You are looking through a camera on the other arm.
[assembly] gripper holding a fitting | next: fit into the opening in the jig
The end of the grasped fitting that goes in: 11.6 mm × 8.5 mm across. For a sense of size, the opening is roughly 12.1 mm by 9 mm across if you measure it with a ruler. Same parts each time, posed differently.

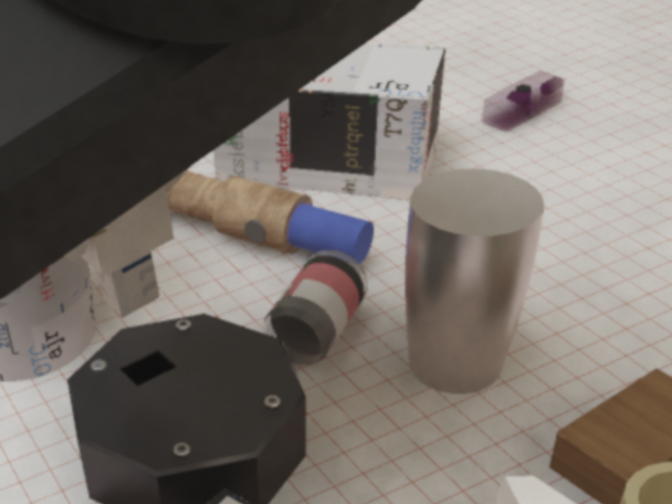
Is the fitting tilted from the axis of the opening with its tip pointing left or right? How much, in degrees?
3.5° right
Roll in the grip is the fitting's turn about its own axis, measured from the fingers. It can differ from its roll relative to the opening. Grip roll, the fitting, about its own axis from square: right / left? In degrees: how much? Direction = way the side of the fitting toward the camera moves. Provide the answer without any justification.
10.3° left
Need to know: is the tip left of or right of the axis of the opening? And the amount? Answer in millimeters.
1.6 mm left
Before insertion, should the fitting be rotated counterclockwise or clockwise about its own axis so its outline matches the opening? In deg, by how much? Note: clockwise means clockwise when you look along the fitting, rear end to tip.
0.2° clockwise
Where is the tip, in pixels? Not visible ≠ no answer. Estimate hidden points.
[132, 299]
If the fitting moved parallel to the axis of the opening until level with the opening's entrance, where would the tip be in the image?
[142, 369]

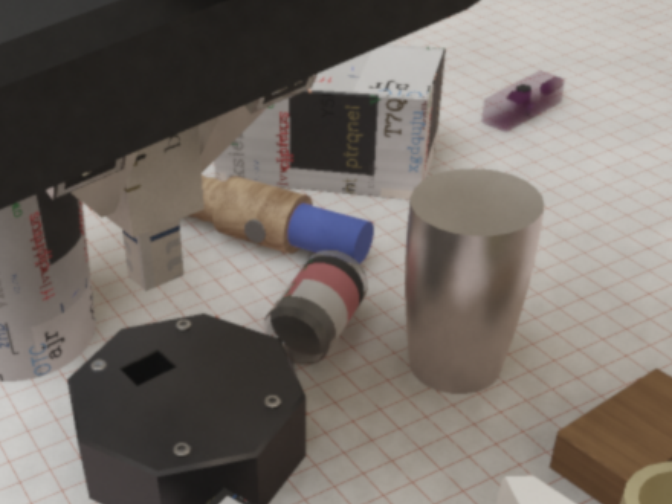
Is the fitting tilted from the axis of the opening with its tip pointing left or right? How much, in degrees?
0.6° left
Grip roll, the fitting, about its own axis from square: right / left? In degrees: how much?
0.1° right
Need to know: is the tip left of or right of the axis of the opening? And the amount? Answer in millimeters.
5.2 mm right
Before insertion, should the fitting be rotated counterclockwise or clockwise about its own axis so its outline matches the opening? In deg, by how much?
0.0°
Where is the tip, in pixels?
[156, 276]
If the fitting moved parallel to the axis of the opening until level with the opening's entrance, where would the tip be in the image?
[165, 357]

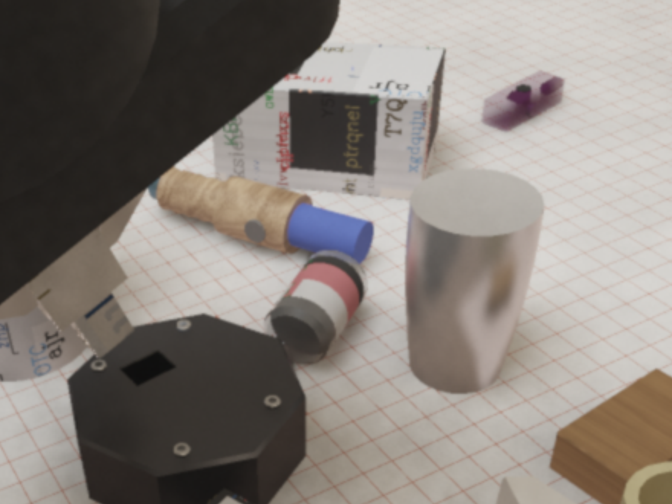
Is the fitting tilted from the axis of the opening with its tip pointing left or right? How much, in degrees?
17.0° right
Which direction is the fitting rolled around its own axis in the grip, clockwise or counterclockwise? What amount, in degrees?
0.0°
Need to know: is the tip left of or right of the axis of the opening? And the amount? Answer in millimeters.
8.8 mm left
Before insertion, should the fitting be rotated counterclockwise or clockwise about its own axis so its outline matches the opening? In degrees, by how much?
0.6° counterclockwise
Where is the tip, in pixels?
[109, 336]
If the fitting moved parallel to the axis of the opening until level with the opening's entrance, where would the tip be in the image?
[117, 387]

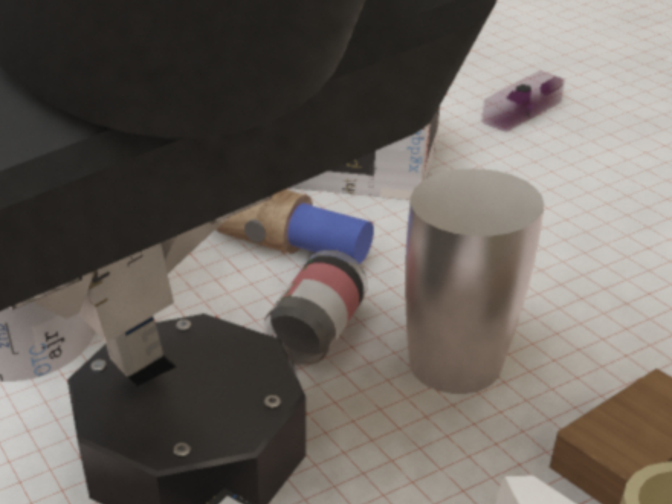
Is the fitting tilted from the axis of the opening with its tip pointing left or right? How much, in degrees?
5.5° right
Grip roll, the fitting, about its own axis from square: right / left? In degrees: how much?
0.3° right
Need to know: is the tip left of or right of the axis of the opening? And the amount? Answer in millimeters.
2.5 mm left
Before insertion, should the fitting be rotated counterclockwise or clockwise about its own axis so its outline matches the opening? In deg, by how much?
0.6° counterclockwise
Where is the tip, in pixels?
[137, 358]
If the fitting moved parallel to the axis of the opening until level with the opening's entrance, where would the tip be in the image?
[139, 371]

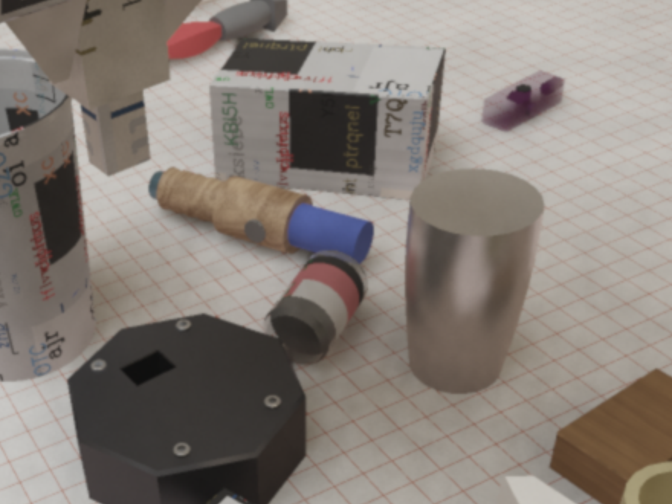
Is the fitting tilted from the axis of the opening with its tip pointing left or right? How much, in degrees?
0.0°
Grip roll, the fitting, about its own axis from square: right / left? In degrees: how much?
0.0°
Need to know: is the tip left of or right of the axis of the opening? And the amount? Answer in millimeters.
0.0 mm
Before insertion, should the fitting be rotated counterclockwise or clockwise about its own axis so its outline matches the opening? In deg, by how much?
0.0°
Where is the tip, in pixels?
[120, 162]
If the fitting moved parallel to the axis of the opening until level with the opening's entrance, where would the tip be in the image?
[147, 367]
